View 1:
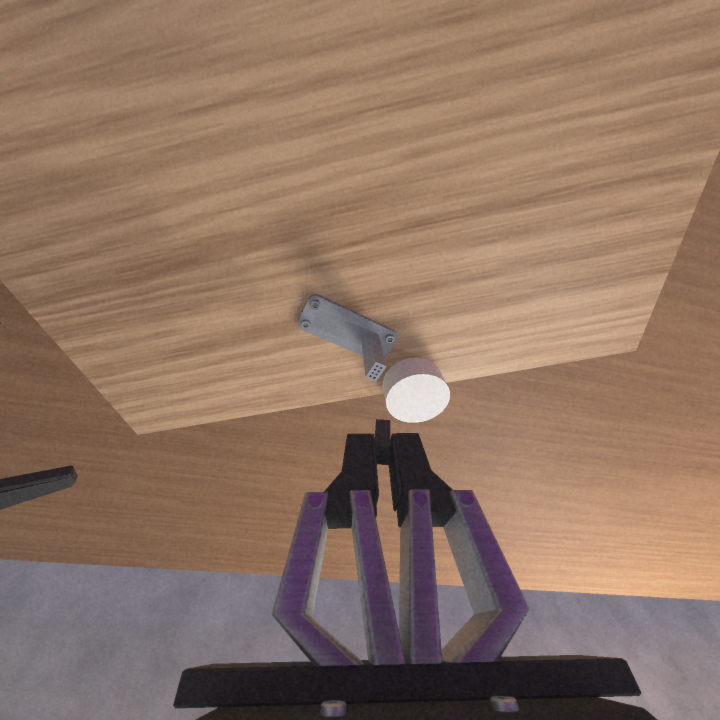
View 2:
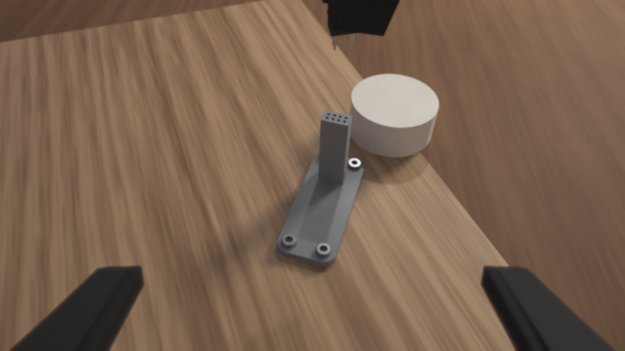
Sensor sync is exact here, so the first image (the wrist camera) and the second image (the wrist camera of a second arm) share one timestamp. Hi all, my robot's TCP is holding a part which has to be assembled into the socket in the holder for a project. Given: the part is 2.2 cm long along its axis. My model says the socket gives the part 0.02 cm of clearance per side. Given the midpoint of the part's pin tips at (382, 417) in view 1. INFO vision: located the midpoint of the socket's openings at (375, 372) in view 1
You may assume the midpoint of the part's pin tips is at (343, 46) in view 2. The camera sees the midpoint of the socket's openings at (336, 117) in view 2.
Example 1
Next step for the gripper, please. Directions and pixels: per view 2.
Tilt the part's tail end 8° further from the camera, pivoting on its leading end. Roll it 27° clockwise, as seen from its tail end. Shift the part 0.8 mm to the left. Then slide it straight in.
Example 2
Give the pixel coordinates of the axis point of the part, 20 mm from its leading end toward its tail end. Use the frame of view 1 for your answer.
(382, 451)
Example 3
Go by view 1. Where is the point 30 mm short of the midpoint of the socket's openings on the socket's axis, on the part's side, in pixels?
(382, 409)
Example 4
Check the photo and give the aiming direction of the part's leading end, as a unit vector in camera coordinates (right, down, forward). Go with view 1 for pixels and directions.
[0.10, -0.49, 0.87]
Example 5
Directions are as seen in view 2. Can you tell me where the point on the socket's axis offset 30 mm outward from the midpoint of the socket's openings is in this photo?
(341, 56)
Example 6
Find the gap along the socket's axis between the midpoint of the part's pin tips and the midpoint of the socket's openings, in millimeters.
34.6 mm
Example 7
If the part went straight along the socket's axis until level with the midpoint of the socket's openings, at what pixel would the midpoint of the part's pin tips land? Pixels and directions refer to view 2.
(338, 118)
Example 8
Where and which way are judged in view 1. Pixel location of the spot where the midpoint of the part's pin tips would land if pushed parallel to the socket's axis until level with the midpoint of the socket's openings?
(375, 373)
